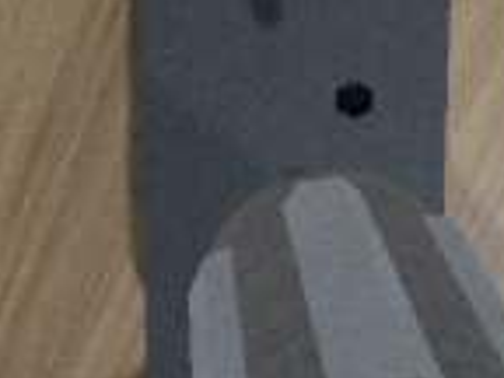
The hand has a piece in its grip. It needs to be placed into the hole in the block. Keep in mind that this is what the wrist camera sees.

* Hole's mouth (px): [354, 100]
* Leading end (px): [297, 185]
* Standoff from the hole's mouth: 20 mm
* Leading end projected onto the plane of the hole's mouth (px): [306, 120]
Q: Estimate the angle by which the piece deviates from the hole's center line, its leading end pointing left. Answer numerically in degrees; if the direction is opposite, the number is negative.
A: 6
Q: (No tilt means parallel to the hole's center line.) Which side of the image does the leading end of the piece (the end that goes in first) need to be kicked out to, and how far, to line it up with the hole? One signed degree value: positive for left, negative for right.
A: -6°
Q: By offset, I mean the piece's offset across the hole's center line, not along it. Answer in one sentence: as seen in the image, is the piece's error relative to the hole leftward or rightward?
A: Its error is leftward.
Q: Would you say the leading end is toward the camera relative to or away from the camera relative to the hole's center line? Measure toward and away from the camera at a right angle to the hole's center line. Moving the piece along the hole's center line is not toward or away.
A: Away
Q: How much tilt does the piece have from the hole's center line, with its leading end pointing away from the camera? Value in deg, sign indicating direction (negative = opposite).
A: 7
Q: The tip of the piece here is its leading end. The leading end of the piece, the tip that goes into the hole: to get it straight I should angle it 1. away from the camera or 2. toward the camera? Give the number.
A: 2
